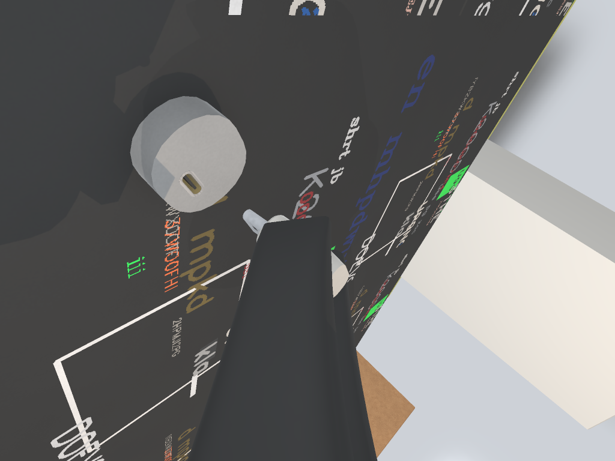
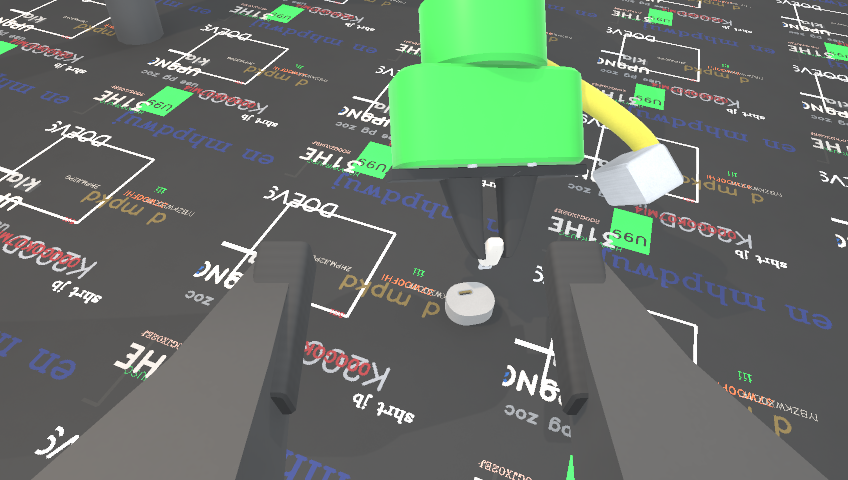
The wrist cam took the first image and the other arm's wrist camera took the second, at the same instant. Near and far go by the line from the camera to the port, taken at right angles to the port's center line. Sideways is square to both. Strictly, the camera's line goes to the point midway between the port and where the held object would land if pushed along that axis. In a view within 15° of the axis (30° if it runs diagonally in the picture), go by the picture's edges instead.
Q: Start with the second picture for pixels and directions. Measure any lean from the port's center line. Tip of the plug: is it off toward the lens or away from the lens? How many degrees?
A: Away from the lens, 3°
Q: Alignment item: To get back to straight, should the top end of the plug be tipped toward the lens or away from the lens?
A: The top end should be tipped 3° away from the lens.
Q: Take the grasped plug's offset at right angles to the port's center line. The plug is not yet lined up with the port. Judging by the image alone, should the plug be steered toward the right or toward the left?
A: Toward the left
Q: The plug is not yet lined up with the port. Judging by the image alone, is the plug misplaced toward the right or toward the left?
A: Toward the right
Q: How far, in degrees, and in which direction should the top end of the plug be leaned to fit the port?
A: 7° to the left
